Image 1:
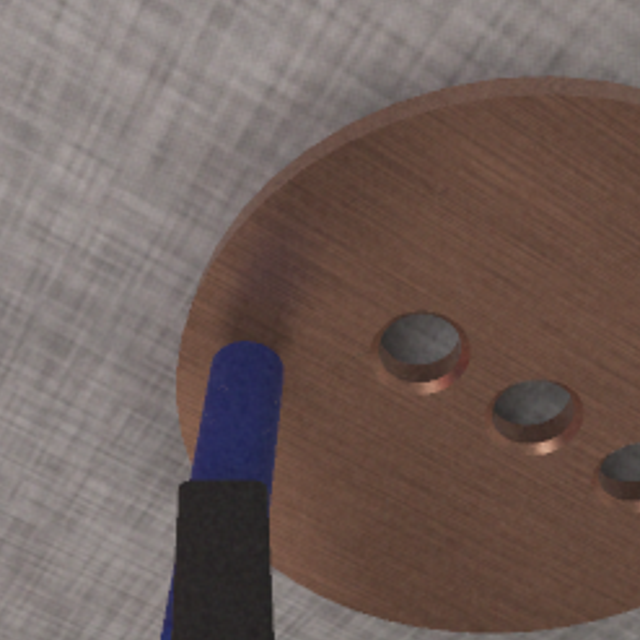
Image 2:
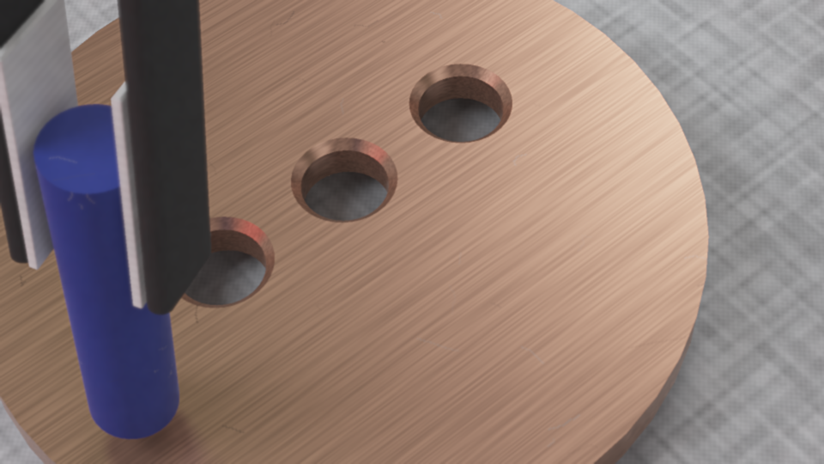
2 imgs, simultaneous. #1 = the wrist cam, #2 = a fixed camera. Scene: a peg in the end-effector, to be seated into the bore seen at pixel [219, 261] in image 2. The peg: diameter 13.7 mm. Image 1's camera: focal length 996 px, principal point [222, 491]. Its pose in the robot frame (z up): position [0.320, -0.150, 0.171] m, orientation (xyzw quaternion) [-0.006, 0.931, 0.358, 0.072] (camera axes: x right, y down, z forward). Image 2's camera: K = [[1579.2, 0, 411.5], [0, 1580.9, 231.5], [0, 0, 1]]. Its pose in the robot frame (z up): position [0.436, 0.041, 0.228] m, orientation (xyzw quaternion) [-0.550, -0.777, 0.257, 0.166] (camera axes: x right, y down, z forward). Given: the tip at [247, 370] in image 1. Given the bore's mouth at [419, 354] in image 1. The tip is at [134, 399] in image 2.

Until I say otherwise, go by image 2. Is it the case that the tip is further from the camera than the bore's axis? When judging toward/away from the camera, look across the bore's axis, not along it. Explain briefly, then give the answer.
Image 2: tip at [134, 399], bore at [219, 261]
Image 1: tip at [247, 370], bore at [419, 354]
Let g be the gap along the axis, d the offset away from image 2's camera, and s the offset to the right in image 2
s ≈ -18.5 mm
In image 2 it looks -17.6 mm out along the axis: 0.58 g + 0.81 d + 0.05 s = -17.6
In image 1 it looks 1.8 mm out along the axis: 0.56 g - 0.44 d + 0.7 s = 1.8
Solving: g = 6.5 mm, d = -25.2 mm
Answer: no
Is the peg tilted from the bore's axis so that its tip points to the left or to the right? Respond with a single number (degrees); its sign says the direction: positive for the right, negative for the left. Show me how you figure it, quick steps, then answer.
Tip at [134, 399]
50 mm back along its center line: [101, 203]
If it were straight, that would be at [67, 201]
The difference has a component of 32.2 px to the right
At about 8.1 px/mm, that's 32.2 / 8.1 = 4.0 mm
Its tail end leans asin(4.0 / 50) = 5° that way, so its tip points to the left
Answer: -5
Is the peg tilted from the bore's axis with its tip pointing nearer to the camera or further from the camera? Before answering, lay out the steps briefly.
If it were straight, the peg would be seen about 32° from end-on
It's seen about 30° from end-on
Its tail end leans 32 - 30 = 2° nearer to the camera, so its tip points further from the camera
Answer: further
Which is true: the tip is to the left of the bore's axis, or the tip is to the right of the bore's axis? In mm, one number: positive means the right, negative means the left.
-18.5
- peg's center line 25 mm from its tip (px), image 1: [233, 466]
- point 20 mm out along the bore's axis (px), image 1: [420, 420]
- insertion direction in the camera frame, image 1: [0.14, -0.67, 0.73]
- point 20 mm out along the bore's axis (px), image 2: [203, 188]
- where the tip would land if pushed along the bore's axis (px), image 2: [141, 420]
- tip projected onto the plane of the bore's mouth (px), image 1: [251, 350]
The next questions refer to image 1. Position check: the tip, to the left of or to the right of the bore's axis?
left
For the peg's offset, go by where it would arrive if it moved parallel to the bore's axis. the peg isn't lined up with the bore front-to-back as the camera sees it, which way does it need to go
forward, toward the camera
